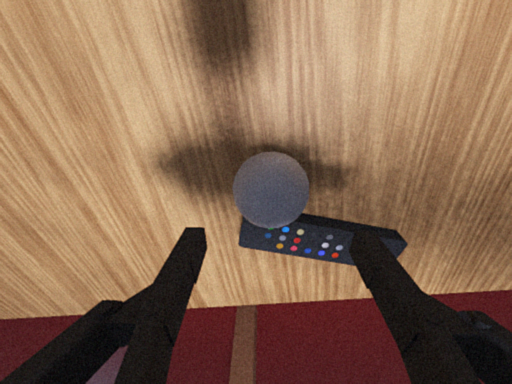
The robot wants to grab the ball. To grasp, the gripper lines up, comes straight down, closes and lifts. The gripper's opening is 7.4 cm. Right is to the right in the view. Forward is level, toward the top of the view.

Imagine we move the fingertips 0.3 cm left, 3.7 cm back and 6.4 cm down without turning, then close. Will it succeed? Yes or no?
No

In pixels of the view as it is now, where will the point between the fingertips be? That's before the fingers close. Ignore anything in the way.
(268, 220)

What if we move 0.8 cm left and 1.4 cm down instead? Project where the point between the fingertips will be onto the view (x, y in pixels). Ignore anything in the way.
(262, 221)

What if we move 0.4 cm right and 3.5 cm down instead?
(281, 202)

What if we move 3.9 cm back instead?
(274, 287)

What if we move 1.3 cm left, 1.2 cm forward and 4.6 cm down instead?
(255, 177)

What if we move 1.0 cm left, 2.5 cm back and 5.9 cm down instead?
(259, 211)

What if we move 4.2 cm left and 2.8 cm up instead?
(176, 287)

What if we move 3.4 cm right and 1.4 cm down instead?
(336, 223)
